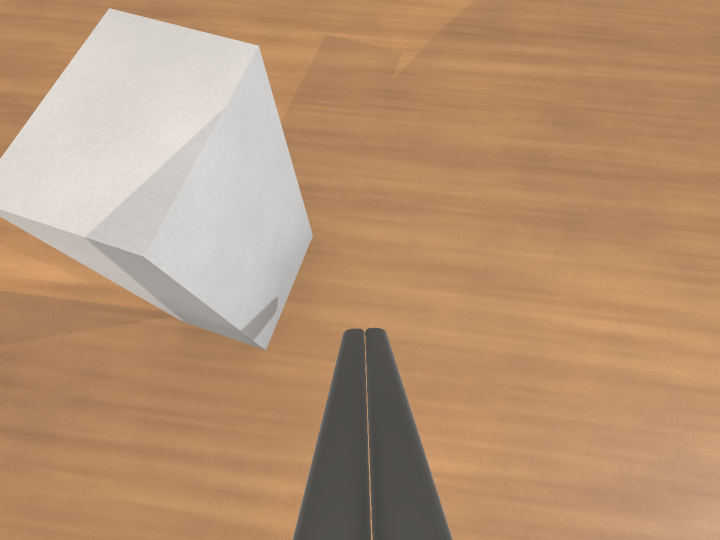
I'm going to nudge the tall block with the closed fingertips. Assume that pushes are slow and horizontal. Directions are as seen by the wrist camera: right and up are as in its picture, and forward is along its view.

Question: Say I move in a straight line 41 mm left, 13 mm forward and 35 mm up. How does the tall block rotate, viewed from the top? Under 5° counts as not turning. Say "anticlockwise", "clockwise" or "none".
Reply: anticlockwise

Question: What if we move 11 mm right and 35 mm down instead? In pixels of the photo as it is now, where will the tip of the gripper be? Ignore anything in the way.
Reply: [405, 461]

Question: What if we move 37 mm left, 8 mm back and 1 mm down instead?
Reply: [224, 346]

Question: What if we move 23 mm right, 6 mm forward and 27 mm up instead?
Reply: [442, 241]
